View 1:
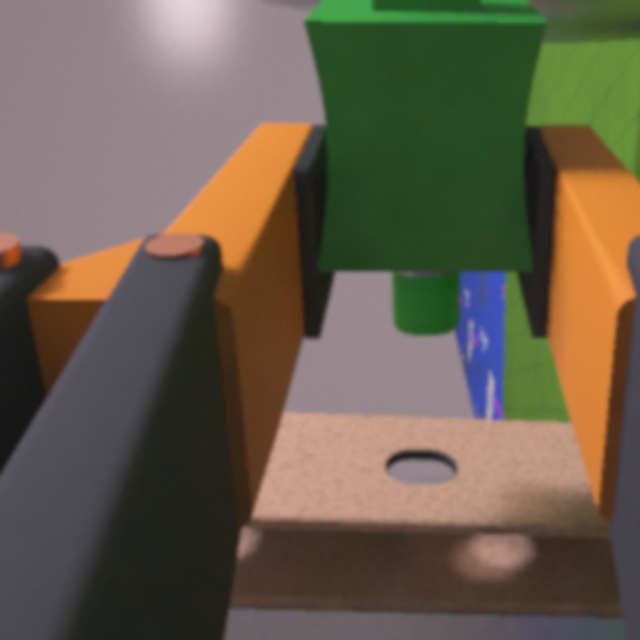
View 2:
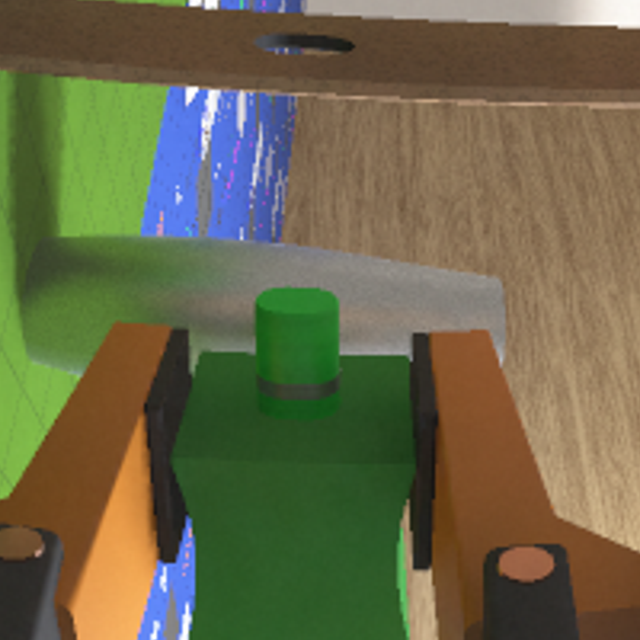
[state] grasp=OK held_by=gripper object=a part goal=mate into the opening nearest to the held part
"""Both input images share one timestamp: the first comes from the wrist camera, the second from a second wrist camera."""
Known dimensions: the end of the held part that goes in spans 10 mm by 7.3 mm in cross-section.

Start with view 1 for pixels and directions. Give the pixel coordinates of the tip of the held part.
(426, 323)

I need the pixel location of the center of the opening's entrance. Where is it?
(421, 466)

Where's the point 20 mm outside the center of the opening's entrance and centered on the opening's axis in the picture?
(427, 359)

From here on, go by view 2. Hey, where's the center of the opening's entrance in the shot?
(303, 60)

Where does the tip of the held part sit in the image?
(296, 299)

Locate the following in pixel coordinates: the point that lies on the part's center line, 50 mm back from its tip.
(303, 606)

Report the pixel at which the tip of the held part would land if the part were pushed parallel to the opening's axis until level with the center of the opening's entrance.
(306, 71)

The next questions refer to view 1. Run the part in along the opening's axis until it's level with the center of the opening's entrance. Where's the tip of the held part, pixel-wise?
(417, 483)

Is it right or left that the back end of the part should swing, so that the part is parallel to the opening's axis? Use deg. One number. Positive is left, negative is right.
-3

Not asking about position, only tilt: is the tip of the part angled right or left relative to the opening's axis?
Right

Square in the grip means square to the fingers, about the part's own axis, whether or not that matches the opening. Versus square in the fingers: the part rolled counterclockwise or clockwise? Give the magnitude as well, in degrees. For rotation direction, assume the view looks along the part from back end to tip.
0°

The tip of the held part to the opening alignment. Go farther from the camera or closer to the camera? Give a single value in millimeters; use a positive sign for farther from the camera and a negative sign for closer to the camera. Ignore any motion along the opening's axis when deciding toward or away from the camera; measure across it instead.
4.4

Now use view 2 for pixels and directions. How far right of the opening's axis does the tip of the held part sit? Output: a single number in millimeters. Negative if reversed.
0.4
